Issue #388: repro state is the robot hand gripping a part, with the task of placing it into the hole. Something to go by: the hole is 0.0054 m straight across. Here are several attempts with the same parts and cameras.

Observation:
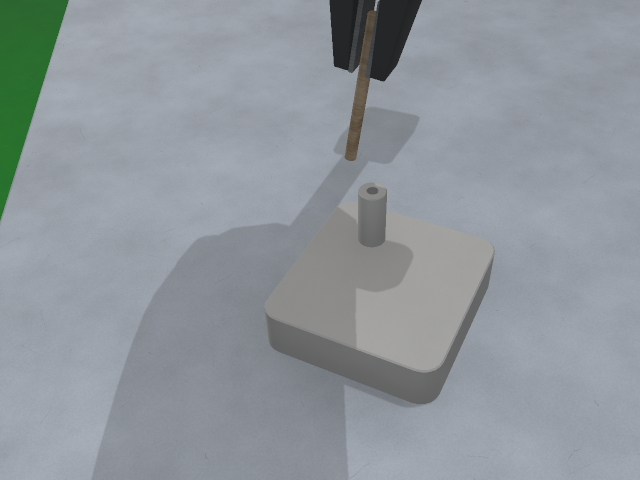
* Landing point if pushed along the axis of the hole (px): (350, 191)
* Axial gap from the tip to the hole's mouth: 18 mm

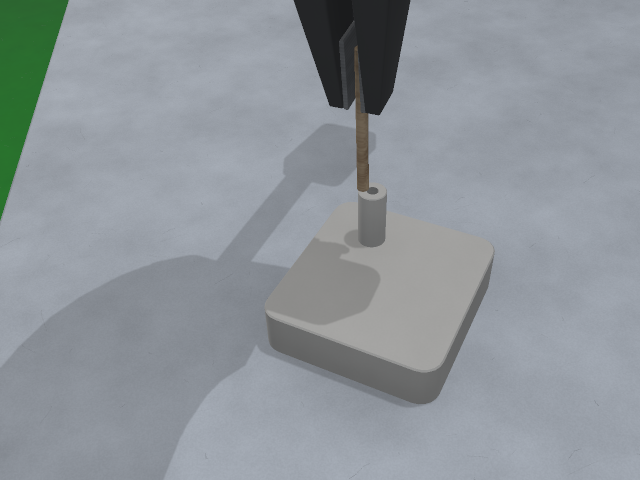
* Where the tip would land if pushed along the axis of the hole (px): (362, 201)
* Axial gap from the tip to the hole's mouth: 7 mm
